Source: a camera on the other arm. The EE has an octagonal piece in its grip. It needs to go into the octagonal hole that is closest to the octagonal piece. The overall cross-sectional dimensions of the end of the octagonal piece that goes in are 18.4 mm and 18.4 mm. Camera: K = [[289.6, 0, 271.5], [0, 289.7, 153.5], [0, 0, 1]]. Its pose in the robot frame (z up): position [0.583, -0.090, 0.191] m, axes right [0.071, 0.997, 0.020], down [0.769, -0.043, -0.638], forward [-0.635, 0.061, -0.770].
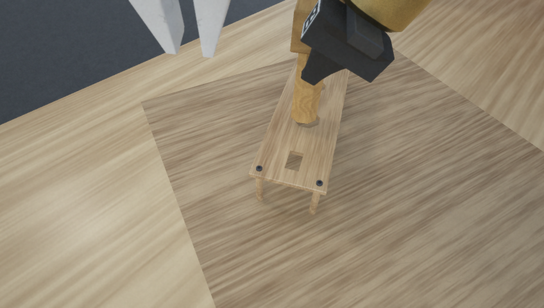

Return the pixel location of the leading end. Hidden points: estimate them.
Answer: [303, 115]
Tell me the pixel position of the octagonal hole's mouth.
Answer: [306, 118]
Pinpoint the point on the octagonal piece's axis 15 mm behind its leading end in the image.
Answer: [306, 98]
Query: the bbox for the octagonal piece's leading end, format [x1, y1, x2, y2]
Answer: [290, 108, 315, 123]
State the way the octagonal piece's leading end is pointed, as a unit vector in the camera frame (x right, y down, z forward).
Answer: [-0.05, 0.72, 0.69]
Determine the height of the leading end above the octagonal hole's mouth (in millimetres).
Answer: 5.9
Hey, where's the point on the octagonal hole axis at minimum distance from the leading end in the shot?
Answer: [307, 113]
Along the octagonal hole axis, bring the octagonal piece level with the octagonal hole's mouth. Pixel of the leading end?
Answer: [302, 121]
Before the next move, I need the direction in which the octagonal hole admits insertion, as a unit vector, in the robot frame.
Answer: [0.00, 0.00, -1.00]
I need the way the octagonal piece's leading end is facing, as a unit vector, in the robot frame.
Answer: [0.11, -0.04, -0.99]
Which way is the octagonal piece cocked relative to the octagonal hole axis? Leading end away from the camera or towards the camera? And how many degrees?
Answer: 7 degrees towards
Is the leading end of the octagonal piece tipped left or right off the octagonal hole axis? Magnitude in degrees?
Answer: 1 degree left
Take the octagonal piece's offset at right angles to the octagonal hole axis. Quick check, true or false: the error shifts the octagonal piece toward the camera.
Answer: True
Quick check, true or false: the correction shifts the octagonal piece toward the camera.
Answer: False
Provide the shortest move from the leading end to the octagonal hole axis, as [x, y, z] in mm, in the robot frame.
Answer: [-2.7, 3.7, 0.0]
